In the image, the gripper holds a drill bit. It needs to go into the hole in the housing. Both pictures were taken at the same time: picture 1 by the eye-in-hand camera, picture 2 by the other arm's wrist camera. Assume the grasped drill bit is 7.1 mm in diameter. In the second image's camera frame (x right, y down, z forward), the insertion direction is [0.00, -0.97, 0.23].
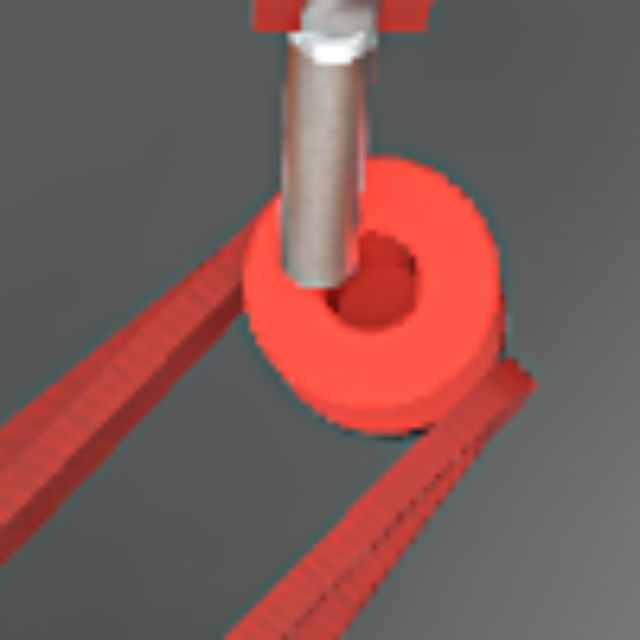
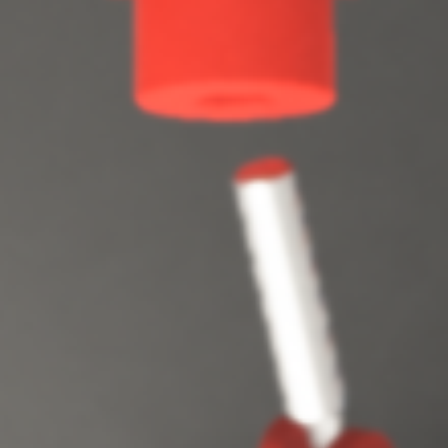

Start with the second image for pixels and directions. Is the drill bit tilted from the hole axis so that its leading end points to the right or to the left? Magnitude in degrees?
Left, 11°
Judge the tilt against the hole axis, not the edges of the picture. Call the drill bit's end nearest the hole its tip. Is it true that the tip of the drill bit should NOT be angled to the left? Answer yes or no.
yes
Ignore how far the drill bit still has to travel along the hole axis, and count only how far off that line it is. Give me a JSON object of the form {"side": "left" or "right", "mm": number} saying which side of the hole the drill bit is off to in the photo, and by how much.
{"side": "right", "mm": 3.0}
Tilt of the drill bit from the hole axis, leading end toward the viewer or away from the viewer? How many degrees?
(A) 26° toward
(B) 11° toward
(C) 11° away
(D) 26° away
A
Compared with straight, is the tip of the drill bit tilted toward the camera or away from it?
The tip is tilted 26° toward the camera.
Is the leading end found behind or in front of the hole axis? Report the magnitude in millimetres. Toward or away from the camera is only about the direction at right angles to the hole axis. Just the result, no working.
In front, 2.7 mm
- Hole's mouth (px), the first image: [369, 278]
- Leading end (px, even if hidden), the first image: [316, 262]
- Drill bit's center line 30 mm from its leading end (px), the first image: [333, 34]
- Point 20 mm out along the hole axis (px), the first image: [350, 234]
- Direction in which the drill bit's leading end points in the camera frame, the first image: [-0.01, 0.67, 0.74]
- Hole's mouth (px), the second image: [235, 102]
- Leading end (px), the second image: [262, 167]
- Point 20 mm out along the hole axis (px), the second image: [238, 271]
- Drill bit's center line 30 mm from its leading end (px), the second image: [315, 400]
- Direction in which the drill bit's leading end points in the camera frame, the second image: [-0.23, -0.95, -0.20]
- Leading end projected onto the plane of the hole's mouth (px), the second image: [261, 98]
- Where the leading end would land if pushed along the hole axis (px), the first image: [325, 279]
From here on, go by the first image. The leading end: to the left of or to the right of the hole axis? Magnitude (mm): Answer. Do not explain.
Left, 4.1 mm
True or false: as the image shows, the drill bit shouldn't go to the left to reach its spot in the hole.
True
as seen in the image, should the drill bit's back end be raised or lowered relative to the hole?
it should be lowered.
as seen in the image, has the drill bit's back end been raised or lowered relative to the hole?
it's been raised.
